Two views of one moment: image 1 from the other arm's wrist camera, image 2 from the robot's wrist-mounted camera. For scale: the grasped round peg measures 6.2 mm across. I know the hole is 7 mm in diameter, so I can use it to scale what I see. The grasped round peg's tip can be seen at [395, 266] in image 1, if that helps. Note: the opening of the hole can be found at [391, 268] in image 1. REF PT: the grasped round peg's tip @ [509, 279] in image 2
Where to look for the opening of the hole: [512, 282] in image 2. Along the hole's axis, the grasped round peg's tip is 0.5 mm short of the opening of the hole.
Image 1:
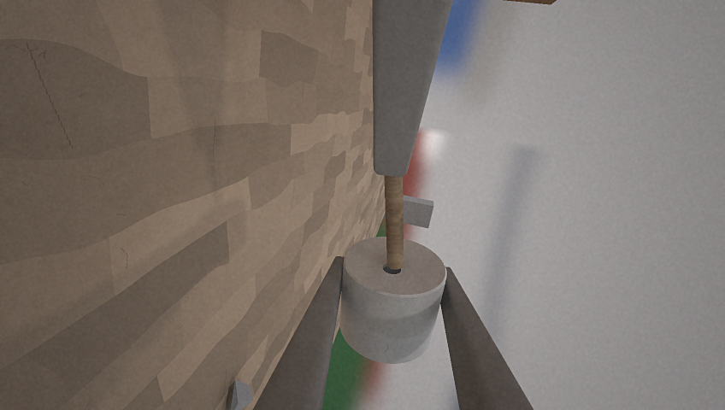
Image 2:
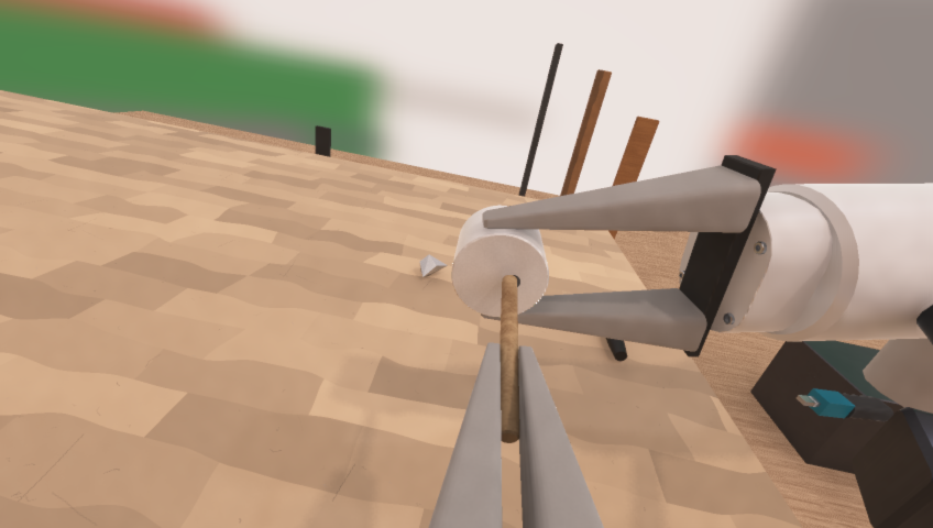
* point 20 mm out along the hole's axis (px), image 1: [398, 221]
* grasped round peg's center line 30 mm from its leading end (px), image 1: [393, 191]
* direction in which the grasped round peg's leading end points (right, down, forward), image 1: [0.06, 0.93, 0.37]
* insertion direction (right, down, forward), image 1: [-0.08, 0.92, 0.39]
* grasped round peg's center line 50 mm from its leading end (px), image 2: [508, 383]
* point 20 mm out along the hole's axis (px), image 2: [513, 310]
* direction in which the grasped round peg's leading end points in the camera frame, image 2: [0.10, -0.60, 0.79]
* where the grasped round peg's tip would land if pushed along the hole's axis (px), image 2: [509, 279]
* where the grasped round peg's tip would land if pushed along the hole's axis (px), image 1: [395, 267]
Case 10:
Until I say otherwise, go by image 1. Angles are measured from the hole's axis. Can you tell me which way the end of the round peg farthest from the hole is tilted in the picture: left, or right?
Left
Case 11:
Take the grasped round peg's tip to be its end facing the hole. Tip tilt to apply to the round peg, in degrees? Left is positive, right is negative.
+8°
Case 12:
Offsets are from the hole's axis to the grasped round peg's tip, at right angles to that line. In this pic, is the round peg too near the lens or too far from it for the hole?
Too far
